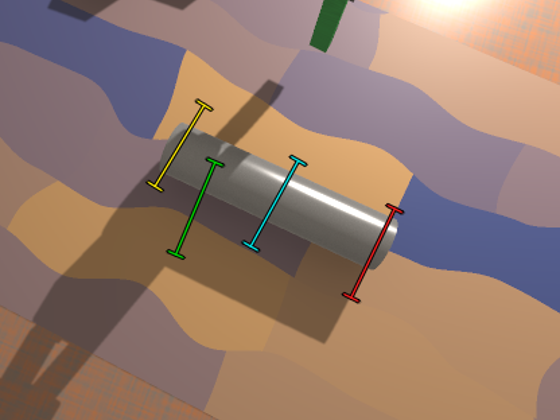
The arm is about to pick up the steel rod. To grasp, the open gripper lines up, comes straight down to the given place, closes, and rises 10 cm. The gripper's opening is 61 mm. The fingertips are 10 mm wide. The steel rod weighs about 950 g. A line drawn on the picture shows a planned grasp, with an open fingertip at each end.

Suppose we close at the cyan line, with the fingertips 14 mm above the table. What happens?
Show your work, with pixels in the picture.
Open fingertips: (250, 246) and (298, 160)
Way in: clear.
The fingers overlap it by 19 mm from their tips.
Width at the pads: 33 mm
Once gripped, the pads press on it head-on.
Weight: about 950 g
Center of mass: (275, 194), 2 mm horizontally from the middle of where it's gripped
The pads can hold that.
Answer: It's held firmly, and lifts cleanly.
